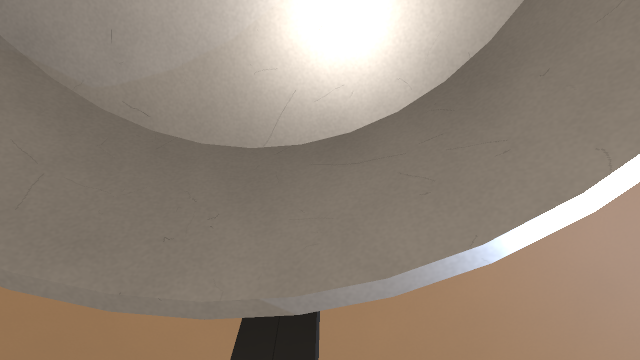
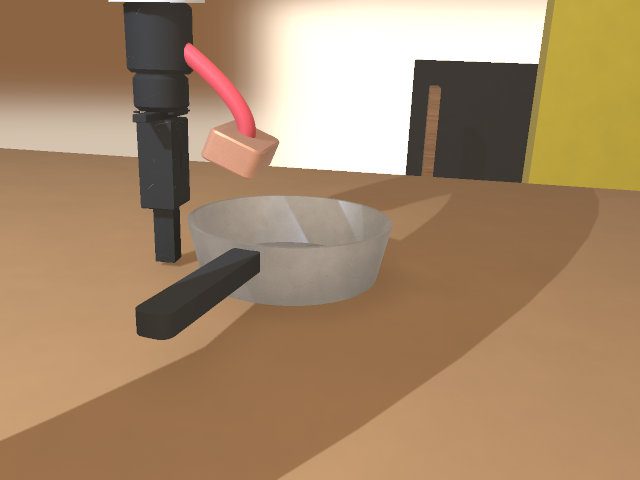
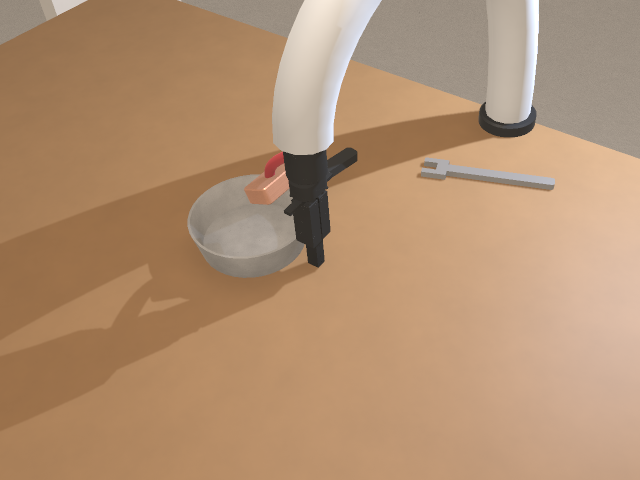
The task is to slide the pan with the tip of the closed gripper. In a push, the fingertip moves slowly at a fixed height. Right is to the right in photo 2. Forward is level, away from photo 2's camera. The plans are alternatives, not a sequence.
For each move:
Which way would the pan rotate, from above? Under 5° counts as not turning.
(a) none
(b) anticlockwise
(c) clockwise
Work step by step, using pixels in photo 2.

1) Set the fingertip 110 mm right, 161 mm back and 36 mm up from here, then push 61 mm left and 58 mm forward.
Center of mass: [286, 255]
Path: [287, 298] to [201, 262]
Looking along the push, its line passes 102 mm left of the center of mass.
Pushing on the left turns it clockwise.
Answer: c

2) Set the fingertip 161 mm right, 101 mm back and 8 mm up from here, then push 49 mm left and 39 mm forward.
Center of mass: [286, 255]
Path: [363, 304] to [295, 281]
Looking along the push, its line passes 32 mm left of the center of mass.
Pushing on the left turns it clockwise.
Answer: c

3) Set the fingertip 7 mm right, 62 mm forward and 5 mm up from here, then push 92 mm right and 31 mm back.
Center of mass: [286, 255]
Path: [192, 234] to [286, 247]
Looking along the push, its line passes 41 mm left of the center of mass.
Pushing on the left turns it clockwise.
Answer: c
